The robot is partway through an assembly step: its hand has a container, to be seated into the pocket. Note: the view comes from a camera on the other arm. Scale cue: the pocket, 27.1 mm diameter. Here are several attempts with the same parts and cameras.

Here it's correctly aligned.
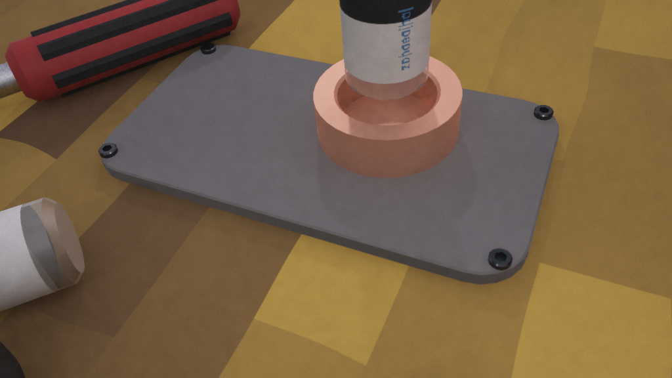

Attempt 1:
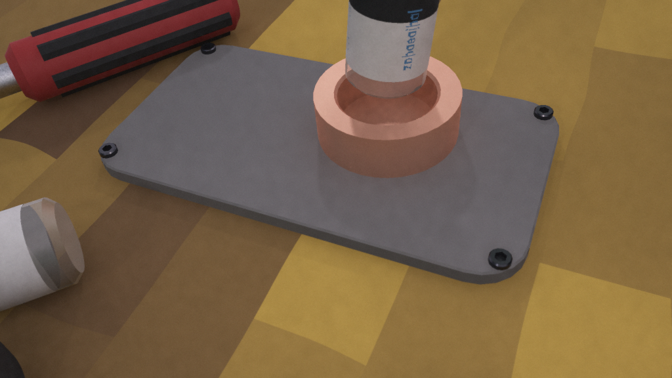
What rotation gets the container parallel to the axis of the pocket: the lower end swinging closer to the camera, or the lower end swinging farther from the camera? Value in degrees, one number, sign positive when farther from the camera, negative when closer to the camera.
2
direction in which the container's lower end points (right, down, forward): [-0.03, 0.71, 0.70]

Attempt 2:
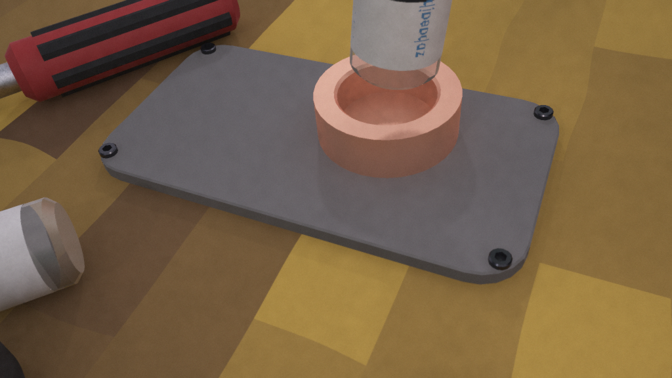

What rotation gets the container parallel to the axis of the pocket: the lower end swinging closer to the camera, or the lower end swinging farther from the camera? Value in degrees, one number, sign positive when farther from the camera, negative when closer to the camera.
2
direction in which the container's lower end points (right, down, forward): [-0.03, 0.72, 0.69]
